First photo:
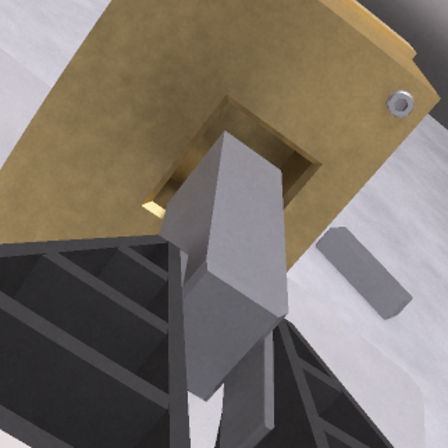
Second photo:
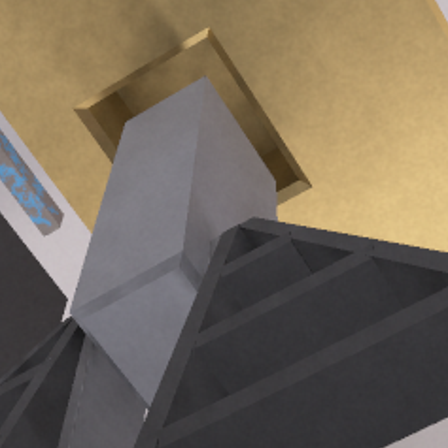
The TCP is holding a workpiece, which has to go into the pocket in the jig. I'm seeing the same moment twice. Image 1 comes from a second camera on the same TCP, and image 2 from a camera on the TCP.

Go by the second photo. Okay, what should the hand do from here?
It's lined up and straight, so guide it straight in.

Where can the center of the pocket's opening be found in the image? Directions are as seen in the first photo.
(230, 184)

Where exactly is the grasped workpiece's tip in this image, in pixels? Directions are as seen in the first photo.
(223, 185)

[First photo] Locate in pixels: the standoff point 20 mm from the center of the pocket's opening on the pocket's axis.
(226, 229)

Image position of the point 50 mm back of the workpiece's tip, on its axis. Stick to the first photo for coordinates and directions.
(206, 330)

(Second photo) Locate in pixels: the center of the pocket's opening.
(194, 147)

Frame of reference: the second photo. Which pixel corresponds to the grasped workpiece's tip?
(201, 149)

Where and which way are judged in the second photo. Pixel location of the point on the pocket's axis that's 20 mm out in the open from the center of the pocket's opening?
(185, 209)

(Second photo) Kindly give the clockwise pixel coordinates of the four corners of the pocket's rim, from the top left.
(86, 111), (206, 40), (299, 184), (183, 247)

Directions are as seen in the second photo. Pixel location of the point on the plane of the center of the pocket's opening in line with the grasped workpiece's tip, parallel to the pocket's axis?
(202, 142)

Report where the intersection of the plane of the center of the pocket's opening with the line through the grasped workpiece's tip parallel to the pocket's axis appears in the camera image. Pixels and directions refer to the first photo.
(224, 180)
